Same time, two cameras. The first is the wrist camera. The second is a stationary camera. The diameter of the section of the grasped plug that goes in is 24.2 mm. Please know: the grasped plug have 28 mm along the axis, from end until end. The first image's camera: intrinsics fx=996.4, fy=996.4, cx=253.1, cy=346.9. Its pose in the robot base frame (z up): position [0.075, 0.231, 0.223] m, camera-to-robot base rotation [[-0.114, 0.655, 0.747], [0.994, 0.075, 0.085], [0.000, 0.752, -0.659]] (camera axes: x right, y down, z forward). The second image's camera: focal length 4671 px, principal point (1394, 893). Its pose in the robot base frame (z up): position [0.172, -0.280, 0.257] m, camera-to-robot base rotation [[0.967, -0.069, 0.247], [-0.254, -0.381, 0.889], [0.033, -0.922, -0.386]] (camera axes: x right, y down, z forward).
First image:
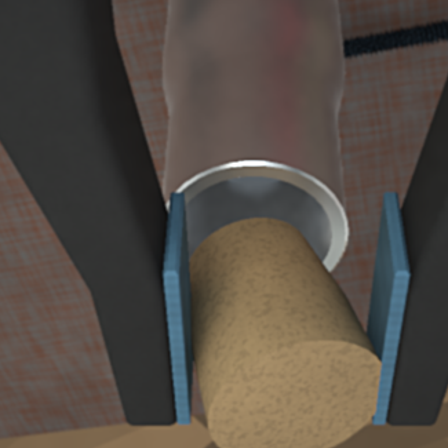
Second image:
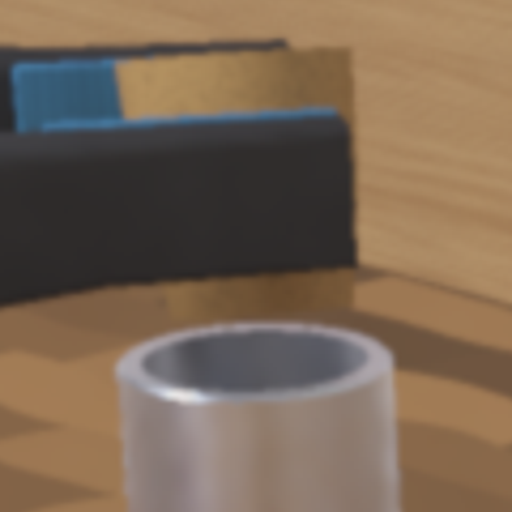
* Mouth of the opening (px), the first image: (253, 238)
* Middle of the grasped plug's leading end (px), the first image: (248, 267)
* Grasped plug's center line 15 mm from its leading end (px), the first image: (273, 335)
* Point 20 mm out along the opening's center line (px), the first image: (253, 331)
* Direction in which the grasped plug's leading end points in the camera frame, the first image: [-0.25, -0.72, 0.65]
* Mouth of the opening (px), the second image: (255, 359)
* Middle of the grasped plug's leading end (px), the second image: (262, 312)
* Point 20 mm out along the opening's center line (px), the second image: (244, 185)
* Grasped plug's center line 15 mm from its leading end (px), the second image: (247, 177)
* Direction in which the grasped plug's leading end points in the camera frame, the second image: [0.07, 0.98, 0.17]
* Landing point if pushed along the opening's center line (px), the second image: (265, 361)
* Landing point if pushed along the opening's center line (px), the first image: (248, 243)

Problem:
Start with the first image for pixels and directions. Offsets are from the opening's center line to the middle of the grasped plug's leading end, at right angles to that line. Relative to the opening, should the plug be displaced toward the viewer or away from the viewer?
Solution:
Toward the viewer

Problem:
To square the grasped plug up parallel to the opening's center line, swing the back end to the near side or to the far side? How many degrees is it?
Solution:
Far side, 1 deg

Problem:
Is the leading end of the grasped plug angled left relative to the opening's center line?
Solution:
Yes

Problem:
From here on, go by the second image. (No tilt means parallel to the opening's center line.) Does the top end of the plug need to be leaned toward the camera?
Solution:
Yes

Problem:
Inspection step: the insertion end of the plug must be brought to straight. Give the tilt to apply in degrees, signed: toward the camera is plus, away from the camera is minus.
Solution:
-14°
